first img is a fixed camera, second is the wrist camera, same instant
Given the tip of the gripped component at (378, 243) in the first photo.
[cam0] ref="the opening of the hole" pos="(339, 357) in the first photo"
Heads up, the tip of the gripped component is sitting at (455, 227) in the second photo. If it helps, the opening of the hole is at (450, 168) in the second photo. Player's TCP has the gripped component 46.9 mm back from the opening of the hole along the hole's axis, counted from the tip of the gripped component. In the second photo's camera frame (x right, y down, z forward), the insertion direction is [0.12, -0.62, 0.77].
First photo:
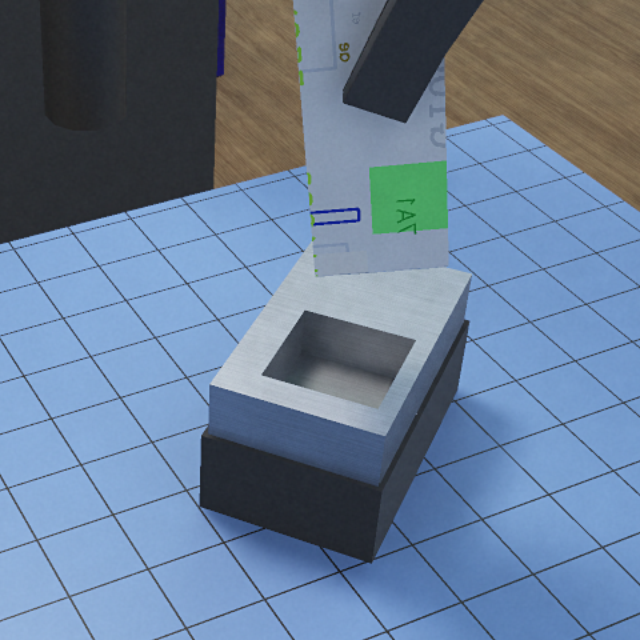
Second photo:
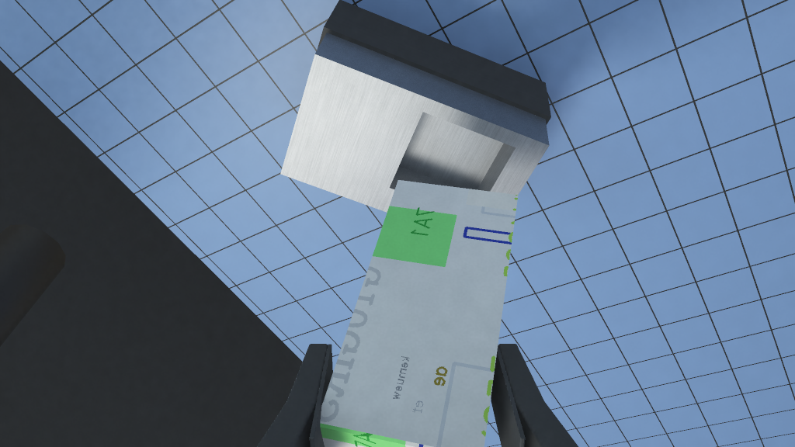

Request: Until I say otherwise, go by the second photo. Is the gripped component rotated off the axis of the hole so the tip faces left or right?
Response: right
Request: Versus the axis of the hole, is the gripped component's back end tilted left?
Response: yes
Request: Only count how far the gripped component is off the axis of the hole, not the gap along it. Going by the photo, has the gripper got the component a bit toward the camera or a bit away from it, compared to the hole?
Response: A bit toward the camera, 7.7 mm.
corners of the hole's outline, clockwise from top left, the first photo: (304, 310), (416, 340), (378, 409), (261, 375)
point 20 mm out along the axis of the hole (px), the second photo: (447, 197)
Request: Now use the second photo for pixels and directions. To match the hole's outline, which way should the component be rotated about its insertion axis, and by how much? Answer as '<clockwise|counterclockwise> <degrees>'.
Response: clockwise 21
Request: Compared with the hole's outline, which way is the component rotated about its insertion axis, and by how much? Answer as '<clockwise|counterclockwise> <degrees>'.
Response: counterclockwise 21
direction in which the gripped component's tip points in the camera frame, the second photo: [0.23, -0.72, 0.66]
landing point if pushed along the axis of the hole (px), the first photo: (363, 366)
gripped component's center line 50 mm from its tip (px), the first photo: (370, 83)
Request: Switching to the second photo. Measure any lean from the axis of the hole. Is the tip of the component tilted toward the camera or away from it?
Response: toward
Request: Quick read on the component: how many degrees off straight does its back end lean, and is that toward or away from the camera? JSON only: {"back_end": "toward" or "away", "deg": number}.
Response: {"back_end": "away", "deg": 8}
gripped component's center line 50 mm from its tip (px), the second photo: (426, 354)
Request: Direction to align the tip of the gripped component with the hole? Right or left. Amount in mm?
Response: left, 3.8 mm
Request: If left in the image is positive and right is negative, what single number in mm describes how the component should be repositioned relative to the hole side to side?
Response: +3.8 mm
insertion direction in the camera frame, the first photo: [0.01, 0.77, 0.64]
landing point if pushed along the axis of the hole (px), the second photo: (460, 153)
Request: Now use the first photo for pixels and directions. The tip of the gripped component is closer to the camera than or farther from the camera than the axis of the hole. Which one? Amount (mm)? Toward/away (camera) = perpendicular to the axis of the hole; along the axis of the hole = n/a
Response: closer, 3.2 mm
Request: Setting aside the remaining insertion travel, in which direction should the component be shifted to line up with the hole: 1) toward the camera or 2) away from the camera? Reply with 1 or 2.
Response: 2
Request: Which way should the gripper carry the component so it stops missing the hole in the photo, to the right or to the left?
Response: It should carry it to the left.
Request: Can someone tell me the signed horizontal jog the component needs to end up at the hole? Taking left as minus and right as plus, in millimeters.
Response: -7.9 mm
